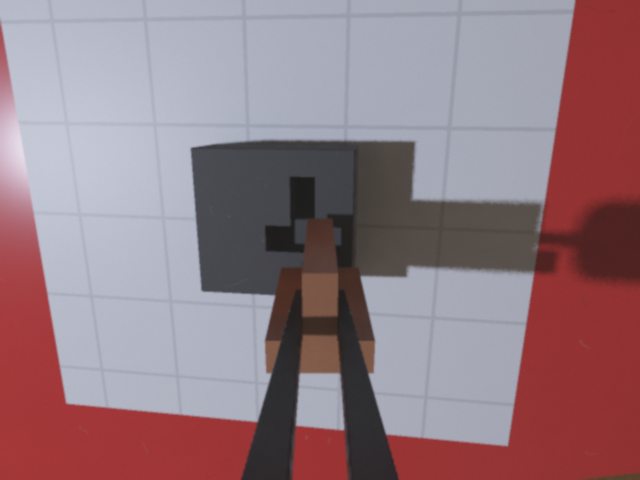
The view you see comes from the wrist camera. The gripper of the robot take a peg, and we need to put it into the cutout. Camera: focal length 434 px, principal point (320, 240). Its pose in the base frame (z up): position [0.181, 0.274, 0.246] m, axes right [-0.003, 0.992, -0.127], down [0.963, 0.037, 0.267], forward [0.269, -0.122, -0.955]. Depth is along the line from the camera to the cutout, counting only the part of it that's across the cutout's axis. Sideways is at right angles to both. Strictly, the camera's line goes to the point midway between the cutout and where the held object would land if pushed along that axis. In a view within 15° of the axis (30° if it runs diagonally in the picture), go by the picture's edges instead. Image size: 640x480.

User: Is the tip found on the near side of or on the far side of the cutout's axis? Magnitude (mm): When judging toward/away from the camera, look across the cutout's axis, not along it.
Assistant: 11 mm to the far side

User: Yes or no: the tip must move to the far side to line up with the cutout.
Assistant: No

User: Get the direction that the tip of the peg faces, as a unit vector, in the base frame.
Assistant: [-0.04, -0.13, -0.99]

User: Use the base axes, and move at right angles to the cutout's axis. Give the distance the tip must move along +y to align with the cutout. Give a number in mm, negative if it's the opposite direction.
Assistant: -10

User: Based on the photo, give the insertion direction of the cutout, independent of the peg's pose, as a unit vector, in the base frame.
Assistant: [0.00, 0.00, -1.00]

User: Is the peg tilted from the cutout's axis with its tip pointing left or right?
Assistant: Left

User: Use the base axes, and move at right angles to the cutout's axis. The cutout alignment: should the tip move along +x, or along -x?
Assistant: -x
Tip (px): (320, 256)
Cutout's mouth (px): (302, 215)
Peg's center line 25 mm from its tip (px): (320, 275)
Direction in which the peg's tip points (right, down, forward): [0.00, -0.31, 0.95]
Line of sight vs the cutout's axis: 15.7 degrees
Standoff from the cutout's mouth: 8 mm
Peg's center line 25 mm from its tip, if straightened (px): (312, 273)
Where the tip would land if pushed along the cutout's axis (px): (322, 251)
